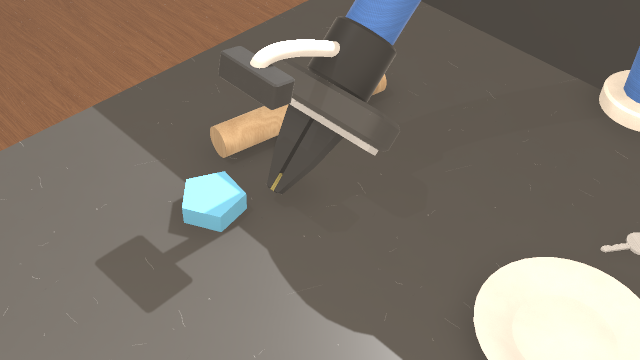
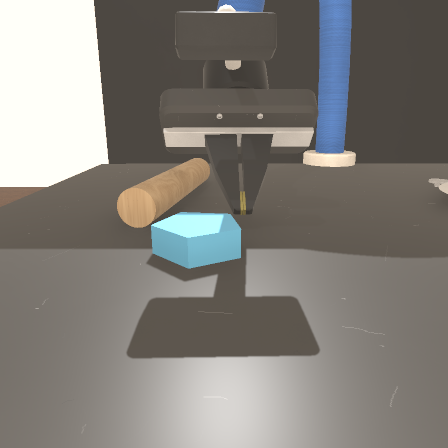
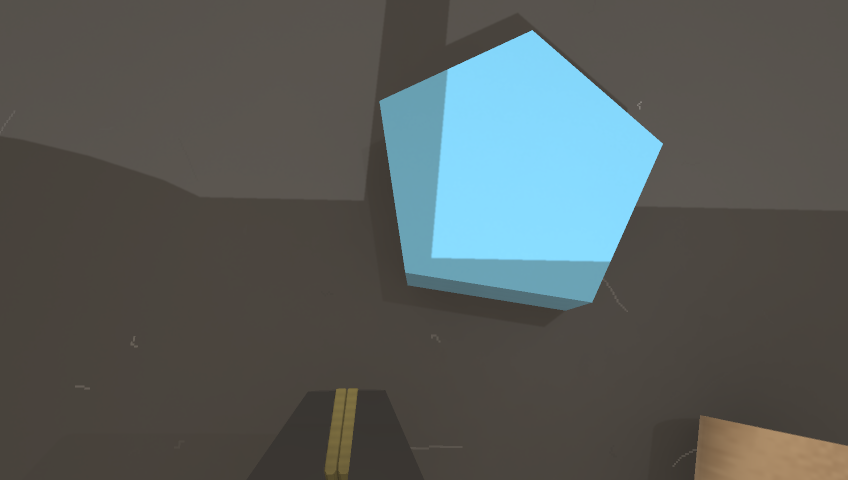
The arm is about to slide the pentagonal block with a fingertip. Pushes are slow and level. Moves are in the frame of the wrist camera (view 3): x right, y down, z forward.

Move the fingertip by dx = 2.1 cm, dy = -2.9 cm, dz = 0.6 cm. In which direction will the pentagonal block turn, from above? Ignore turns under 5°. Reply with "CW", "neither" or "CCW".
neither

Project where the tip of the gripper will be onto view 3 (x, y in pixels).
(454, 250)

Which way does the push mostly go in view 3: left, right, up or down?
up

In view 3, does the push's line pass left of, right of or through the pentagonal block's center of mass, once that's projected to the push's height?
Through it

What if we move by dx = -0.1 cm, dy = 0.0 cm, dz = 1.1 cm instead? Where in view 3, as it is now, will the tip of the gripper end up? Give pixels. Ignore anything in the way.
(350, 384)
